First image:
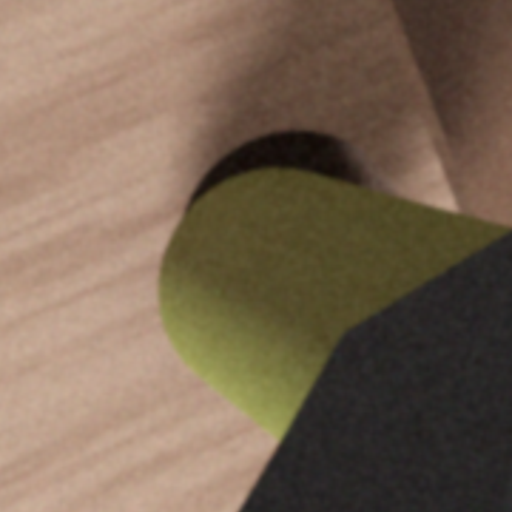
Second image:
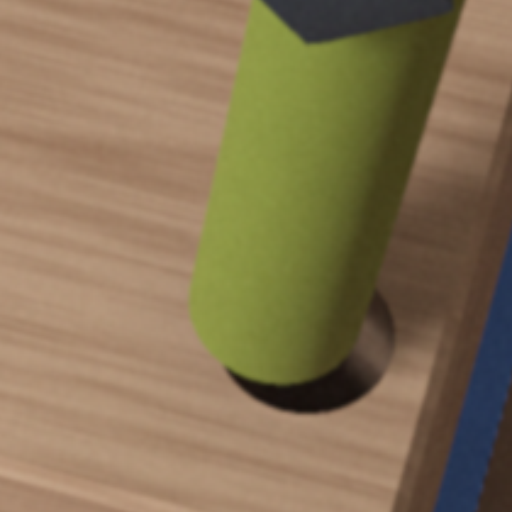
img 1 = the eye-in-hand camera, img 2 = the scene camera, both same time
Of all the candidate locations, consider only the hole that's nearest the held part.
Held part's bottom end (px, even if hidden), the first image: [269, 281]
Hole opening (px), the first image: [294, 244]
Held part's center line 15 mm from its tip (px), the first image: [309, 301]
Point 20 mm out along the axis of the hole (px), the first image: [332, 283]
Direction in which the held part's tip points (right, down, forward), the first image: [-0.40, 0.01, 0.91]
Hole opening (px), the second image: [305, 334]
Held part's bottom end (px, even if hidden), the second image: [273, 313]
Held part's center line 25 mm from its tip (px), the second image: [301, 208]
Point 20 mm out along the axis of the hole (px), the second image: [311, 253]
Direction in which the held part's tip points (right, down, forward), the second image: [-0.08, 0.55, 0.83]
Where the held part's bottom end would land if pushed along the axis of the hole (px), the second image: [272, 333]
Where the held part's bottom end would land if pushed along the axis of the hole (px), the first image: [261, 270]
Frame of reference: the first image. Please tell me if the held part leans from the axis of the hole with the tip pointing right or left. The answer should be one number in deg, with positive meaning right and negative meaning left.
-4
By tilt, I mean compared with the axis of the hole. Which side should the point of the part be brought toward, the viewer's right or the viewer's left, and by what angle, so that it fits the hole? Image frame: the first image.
The viewer's right, 4°
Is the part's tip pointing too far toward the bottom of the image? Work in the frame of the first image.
Yes
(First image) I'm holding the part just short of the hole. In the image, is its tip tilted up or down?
Down
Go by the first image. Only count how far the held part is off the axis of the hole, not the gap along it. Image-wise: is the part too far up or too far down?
Too far down
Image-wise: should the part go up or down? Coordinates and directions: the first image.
Up
